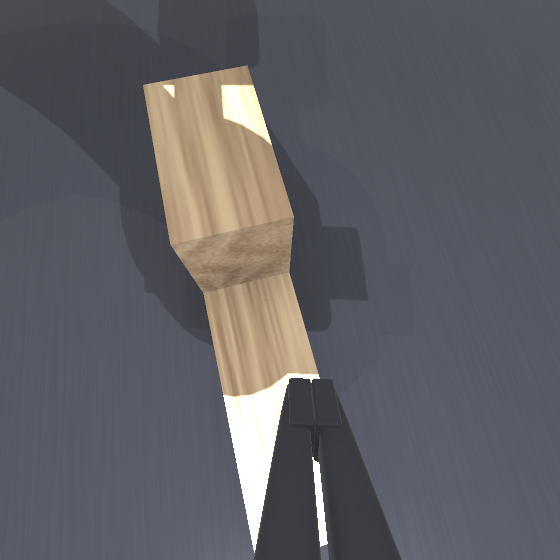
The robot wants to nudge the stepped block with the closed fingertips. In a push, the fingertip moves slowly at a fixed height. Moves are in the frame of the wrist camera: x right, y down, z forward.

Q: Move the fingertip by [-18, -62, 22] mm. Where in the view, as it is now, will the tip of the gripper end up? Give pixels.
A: [258, 213]

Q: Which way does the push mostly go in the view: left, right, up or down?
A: up

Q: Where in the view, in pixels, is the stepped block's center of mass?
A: [240, 258]

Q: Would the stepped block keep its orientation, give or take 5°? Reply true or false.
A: false
